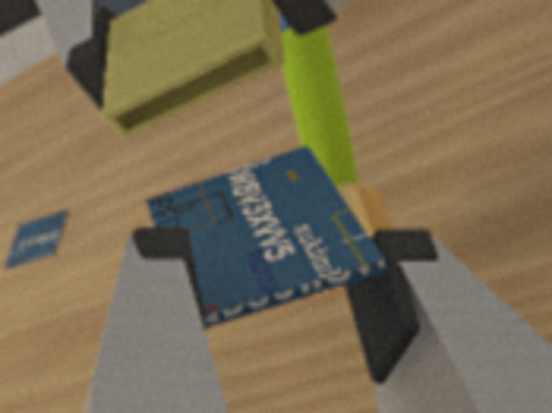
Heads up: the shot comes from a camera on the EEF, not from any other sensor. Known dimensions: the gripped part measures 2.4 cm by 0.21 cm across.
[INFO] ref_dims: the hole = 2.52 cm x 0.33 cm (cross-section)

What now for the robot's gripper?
Swing the gripped part's back end 10.6° left and 13.6° to the far side, pivoting on its leading end. Turn it 15.5° counterclockwise, as seen from its back end. Move the gripped part 4.8 mm left and 6.4 mm to the near side. Then guide it straight in.

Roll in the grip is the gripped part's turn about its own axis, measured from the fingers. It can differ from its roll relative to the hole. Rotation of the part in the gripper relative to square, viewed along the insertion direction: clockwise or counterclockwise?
Counterclockwise

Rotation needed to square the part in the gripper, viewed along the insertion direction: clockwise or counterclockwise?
Clockwise
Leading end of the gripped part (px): (227, 177)
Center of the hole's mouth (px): (190, 90)
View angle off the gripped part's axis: 29.2°
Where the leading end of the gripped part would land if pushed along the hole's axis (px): (224, 122)
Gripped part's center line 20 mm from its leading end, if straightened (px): (231, 277)
